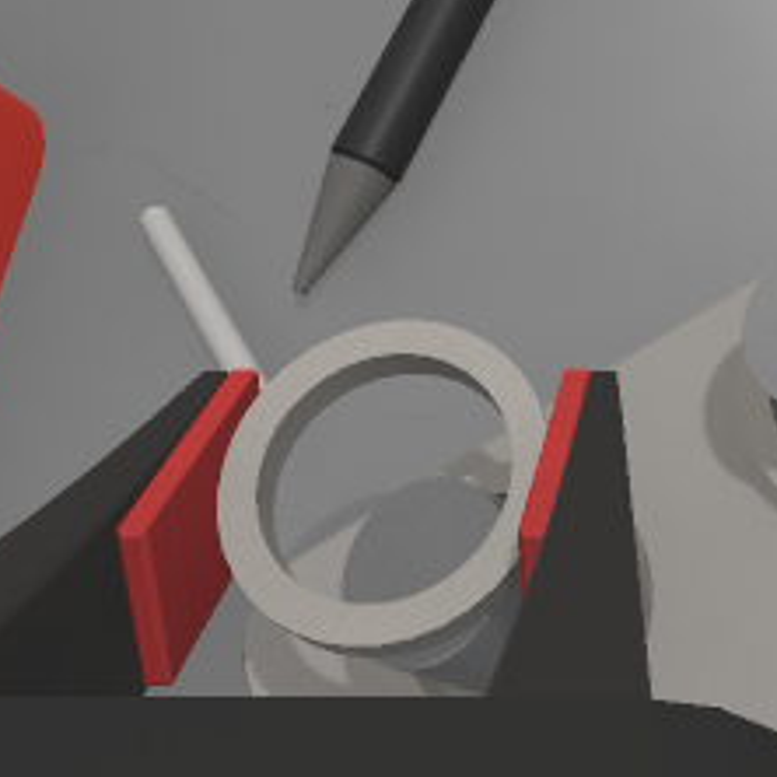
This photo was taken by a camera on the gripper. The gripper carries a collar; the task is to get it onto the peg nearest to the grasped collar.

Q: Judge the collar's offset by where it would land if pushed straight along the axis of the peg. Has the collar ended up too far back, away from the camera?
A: Yes
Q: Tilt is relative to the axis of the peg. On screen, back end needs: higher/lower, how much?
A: Lower, 9°
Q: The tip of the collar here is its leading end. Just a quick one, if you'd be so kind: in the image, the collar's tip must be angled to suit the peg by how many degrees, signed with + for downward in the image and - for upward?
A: -9°
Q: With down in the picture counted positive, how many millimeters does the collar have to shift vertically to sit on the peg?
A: 5 mm
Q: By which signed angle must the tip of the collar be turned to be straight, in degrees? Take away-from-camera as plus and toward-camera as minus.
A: -16°
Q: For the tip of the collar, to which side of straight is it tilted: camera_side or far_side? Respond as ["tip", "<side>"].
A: ["tip", "far_side"]
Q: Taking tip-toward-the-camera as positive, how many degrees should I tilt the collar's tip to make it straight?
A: 16 degrees
